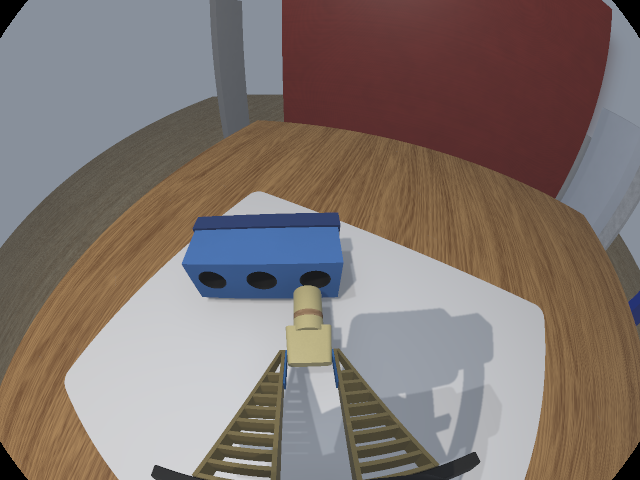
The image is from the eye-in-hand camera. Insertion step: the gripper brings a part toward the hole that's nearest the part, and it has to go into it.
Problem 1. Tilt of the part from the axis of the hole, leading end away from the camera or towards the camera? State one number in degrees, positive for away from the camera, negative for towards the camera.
0
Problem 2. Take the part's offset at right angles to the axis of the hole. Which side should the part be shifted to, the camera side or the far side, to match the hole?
The camera side, 5 mm.
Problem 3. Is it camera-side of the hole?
No.
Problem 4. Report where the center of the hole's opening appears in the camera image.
(315, 280)
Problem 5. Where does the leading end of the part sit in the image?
(307, 292)
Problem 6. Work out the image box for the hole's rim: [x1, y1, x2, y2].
[299, 270, 330, 288]
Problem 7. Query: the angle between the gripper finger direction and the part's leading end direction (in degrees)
29
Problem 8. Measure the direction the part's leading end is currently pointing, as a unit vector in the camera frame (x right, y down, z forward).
[-0.06, -0.71, 0.70]
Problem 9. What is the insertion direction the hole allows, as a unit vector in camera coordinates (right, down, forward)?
[-0.06, -0.71, 0.70]
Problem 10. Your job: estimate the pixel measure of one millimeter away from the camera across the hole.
0.9
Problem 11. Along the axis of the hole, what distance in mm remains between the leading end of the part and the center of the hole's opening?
6 mm
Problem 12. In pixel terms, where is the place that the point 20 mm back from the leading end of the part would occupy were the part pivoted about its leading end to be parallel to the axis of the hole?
(308, 321)
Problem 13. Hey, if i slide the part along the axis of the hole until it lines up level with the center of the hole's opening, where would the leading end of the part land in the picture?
(307, 284)
